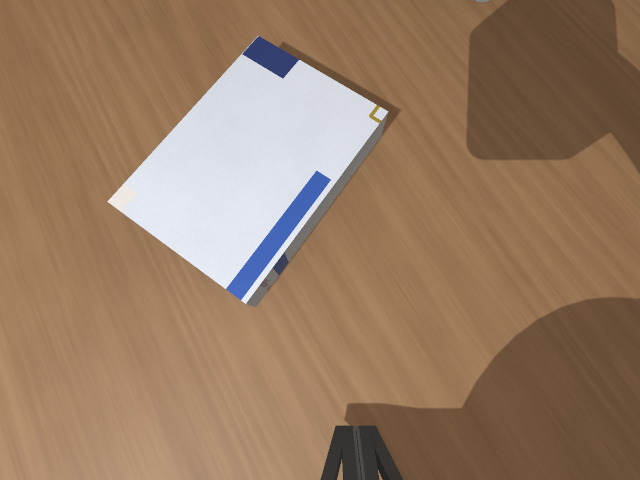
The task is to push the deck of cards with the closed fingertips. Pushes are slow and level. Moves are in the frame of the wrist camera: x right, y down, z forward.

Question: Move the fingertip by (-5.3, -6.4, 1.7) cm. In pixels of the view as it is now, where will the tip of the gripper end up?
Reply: (199, 223)

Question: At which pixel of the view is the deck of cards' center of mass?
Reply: (257, 166)

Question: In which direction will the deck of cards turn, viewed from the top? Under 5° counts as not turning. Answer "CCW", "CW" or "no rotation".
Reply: CW

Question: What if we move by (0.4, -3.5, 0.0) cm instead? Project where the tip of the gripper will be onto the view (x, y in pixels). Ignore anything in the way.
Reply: (367, 317)
